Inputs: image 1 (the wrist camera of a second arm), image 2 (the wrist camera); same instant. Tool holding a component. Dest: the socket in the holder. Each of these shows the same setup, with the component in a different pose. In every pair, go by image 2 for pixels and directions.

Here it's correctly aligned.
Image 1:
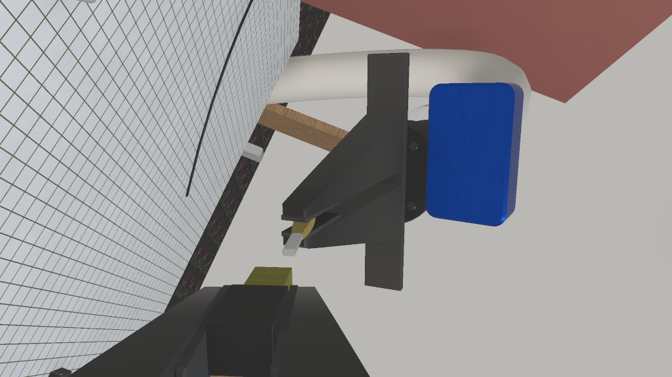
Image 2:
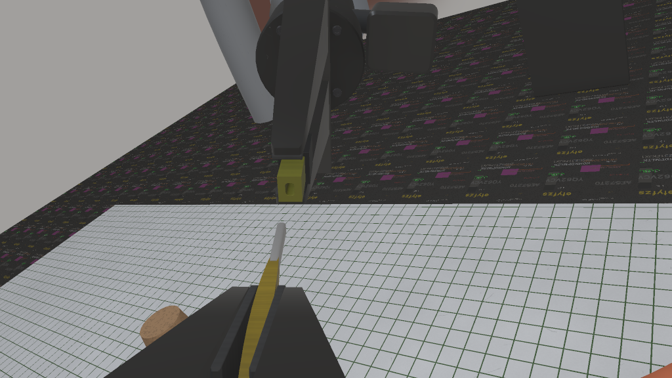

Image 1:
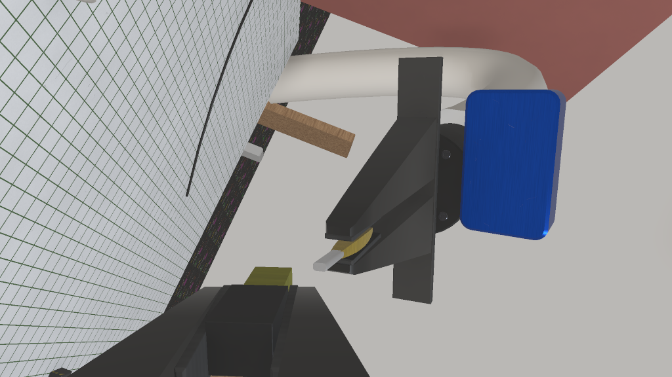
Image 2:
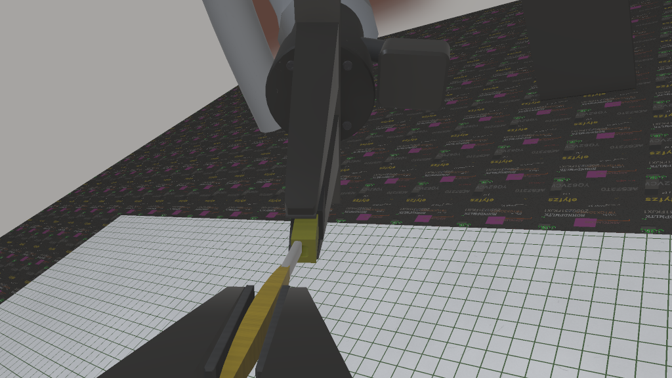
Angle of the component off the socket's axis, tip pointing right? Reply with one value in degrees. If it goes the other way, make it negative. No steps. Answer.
+7.8

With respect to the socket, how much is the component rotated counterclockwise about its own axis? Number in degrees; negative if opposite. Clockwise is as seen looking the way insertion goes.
0.0

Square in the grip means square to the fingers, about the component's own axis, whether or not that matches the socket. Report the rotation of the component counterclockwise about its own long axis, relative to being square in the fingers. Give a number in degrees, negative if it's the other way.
-0.8
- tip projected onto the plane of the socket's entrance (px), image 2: x=301, y=224

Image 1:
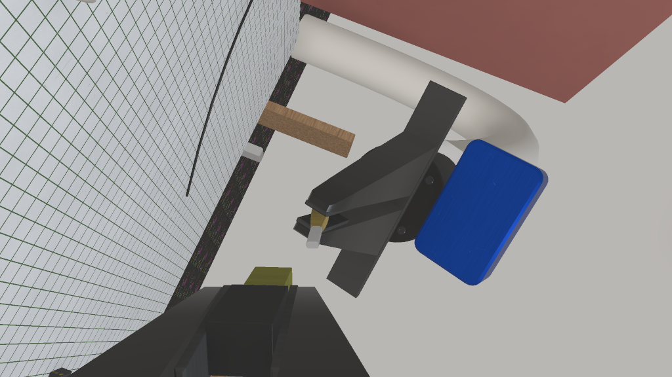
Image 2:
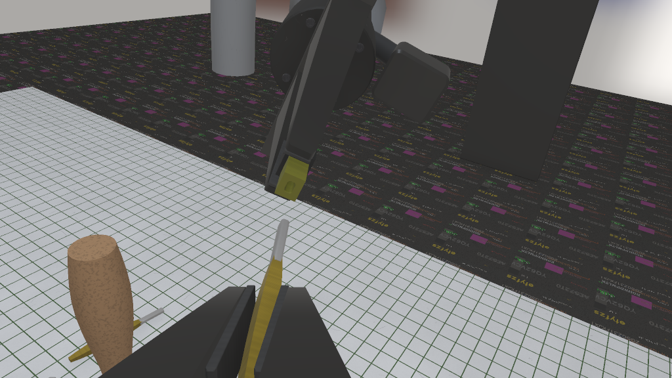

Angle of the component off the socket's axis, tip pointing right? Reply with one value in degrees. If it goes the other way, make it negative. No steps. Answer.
-1.2

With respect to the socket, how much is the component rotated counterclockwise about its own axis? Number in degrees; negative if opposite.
+0.3

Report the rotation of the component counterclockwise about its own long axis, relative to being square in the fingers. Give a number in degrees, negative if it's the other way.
-25.7
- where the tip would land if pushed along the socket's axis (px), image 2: x=296, y=172

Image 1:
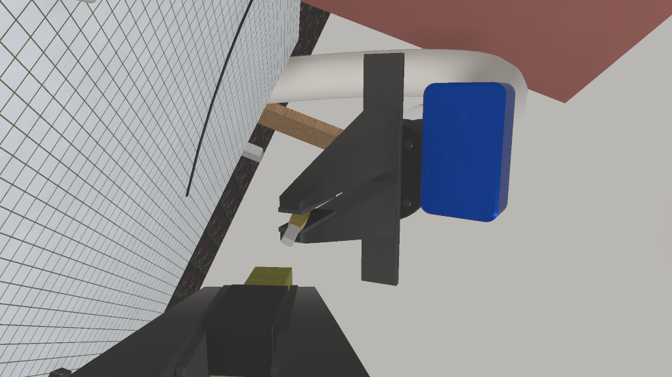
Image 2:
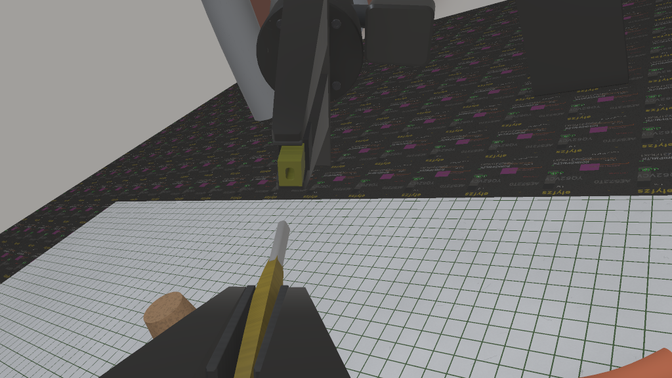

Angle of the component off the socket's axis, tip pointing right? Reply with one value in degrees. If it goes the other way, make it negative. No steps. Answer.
+0.7

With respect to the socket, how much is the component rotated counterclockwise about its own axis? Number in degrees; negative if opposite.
+22.9

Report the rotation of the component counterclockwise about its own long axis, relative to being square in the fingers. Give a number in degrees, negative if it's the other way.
+22.9
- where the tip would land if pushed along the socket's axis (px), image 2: x=293, y=178

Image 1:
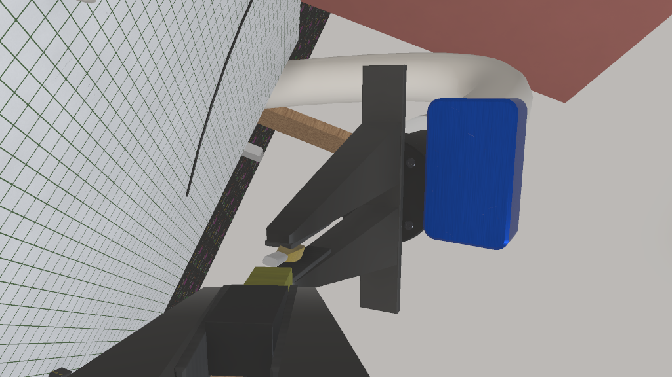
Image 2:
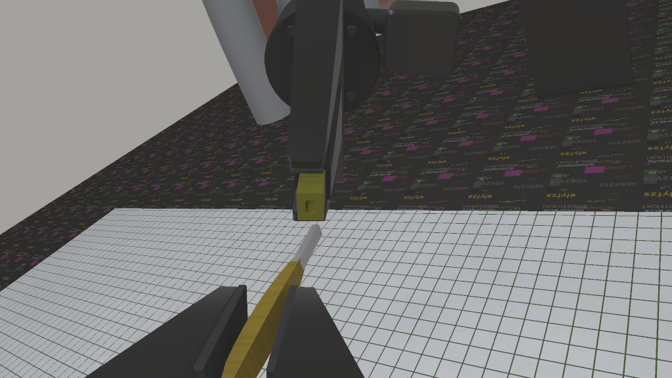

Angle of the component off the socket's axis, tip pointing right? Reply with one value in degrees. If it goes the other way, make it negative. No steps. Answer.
+14.6

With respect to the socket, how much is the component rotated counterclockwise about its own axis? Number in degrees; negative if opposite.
+17.4

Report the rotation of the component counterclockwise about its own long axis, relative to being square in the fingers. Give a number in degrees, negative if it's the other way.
+17.4
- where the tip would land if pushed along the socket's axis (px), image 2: x=318, y=214

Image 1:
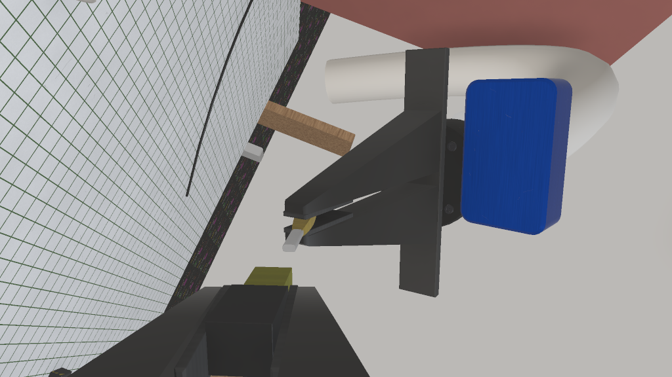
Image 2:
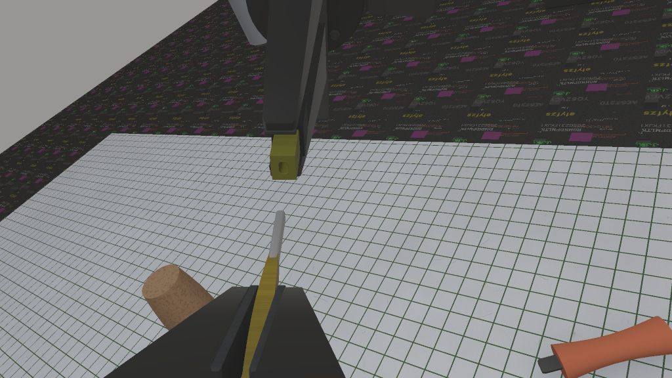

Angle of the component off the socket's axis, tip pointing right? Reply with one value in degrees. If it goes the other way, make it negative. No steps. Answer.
+0.3

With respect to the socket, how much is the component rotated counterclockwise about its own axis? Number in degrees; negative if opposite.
0.0

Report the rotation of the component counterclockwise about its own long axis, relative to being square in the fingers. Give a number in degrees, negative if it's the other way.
0.0
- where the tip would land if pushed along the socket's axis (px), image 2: x=288, y=167
